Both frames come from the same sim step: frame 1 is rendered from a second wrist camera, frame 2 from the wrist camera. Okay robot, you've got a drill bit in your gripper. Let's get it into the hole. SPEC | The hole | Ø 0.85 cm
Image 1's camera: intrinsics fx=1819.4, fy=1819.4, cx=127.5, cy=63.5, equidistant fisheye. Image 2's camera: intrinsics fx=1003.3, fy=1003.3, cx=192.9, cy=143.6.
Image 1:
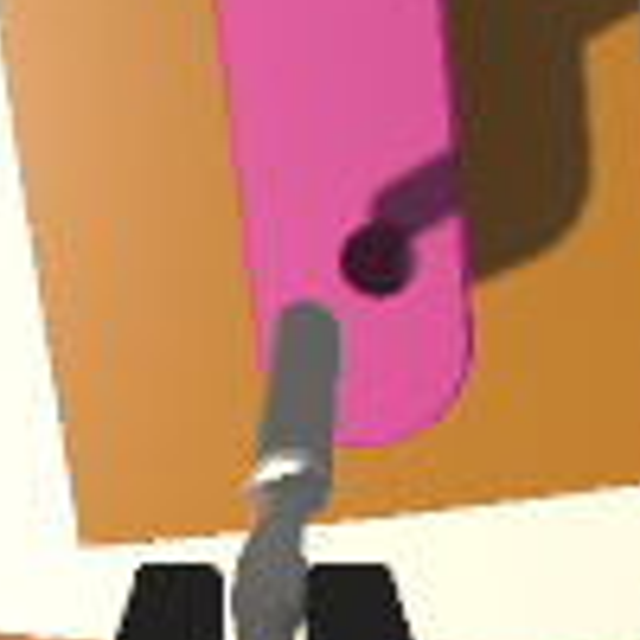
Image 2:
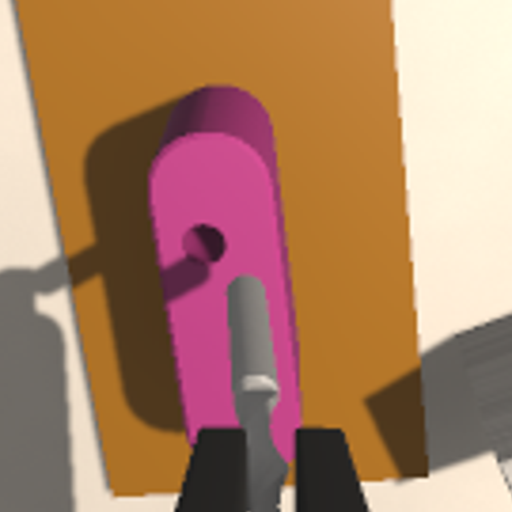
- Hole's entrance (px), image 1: (379, 260)
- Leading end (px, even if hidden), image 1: (305, 330)
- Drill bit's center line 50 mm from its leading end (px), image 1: (277, 593)
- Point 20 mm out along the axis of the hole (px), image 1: (396, 331)
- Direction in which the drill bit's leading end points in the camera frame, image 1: [0.13, -0.24, 0.96]
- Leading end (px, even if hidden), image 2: (245, 290)
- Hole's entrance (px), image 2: (203, 245)
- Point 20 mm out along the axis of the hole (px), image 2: (195, 292)
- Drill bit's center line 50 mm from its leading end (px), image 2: (263, 468)
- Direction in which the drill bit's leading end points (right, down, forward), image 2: [0.00, -0.31, 0.95]
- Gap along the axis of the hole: 19 mm
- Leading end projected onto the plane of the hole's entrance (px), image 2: (248, 245)
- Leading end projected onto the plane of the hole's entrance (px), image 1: (298, 262)
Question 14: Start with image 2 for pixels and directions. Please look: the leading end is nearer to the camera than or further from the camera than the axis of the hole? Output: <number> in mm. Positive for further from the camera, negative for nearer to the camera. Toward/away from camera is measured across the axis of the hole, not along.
-1
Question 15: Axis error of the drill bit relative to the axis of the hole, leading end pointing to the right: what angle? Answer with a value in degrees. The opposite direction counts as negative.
-4
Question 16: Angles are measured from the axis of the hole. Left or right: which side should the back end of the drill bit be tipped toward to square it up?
Left
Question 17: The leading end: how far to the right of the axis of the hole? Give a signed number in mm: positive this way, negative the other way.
9
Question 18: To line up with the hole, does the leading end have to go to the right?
No
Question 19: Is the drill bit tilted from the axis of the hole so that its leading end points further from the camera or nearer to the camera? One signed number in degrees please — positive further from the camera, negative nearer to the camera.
1
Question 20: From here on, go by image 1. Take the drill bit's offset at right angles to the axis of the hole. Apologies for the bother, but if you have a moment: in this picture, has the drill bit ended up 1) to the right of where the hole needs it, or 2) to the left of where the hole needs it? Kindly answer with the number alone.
2
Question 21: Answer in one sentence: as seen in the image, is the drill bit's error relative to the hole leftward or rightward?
Its error is leftward.
